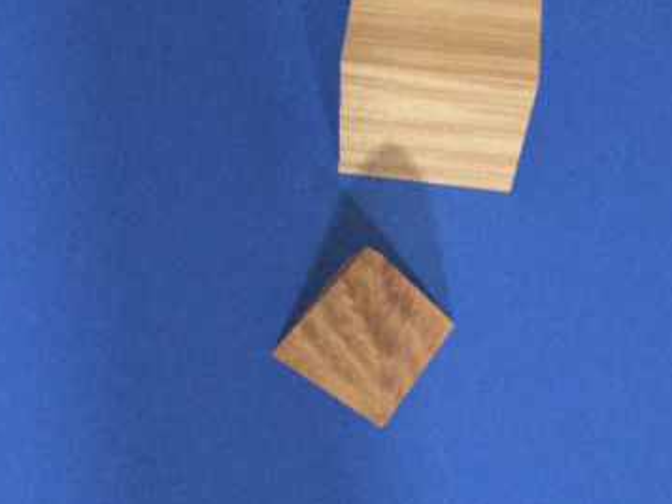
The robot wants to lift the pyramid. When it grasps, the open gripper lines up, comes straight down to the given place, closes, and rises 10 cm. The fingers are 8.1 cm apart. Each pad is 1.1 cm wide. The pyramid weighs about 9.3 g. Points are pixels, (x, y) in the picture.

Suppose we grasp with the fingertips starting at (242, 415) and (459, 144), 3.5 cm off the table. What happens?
It's held firmly, and lifts cleanly.
